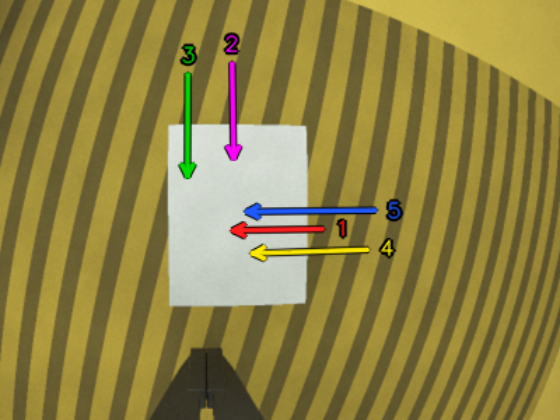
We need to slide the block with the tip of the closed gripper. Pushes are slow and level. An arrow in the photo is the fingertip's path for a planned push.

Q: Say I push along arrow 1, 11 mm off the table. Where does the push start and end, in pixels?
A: From (322, 229) to (233, 230)

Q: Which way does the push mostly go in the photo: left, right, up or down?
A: left

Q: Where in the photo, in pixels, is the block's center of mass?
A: (232, 212)

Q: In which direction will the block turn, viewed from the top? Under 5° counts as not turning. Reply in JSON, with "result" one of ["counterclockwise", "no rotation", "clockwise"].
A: {"result": "clockwise"}
